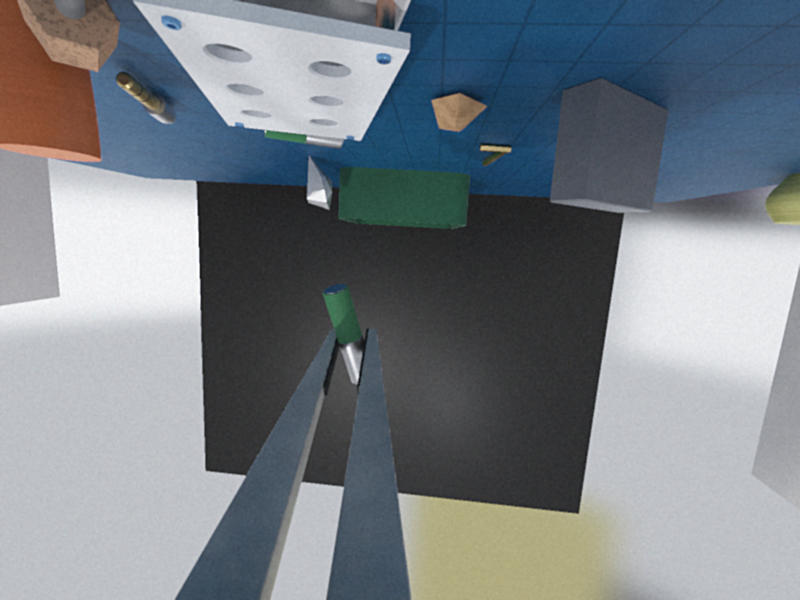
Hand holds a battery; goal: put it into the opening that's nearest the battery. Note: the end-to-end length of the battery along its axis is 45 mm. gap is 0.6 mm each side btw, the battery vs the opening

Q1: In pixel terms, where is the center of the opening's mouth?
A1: (327, 102)

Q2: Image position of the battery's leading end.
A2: (335, 288)

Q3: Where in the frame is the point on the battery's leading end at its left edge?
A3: (322, 291)

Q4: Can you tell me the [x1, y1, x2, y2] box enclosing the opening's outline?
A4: [310, 96, 343, 108]

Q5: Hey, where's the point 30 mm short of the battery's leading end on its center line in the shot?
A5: (354, 351)

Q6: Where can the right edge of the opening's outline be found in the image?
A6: (343, 104)

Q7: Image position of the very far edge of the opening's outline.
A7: (327, 107)

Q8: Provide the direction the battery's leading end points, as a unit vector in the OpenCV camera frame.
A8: [-0.22, -0.89, -0.39]

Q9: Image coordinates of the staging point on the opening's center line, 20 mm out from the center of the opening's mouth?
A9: (325, 161)

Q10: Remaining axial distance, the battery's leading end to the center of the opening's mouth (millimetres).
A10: 67.7 mm

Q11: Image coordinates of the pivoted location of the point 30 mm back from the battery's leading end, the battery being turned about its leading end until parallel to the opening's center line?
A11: (333, 360)

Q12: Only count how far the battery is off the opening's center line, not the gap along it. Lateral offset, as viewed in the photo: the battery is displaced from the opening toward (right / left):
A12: Right

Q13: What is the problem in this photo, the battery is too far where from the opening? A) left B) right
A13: B

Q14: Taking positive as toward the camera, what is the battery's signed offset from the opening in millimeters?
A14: -4.6 mm

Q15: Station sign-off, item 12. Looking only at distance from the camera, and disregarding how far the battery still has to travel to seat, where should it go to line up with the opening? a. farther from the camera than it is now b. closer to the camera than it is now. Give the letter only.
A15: b

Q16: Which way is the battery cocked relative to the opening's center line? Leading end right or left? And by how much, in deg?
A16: left, 18 deg

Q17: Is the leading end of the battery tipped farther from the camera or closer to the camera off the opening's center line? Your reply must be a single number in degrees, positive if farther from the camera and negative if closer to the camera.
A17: -11

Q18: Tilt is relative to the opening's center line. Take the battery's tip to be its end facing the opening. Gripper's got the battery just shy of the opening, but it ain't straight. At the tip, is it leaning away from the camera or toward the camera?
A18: Toward
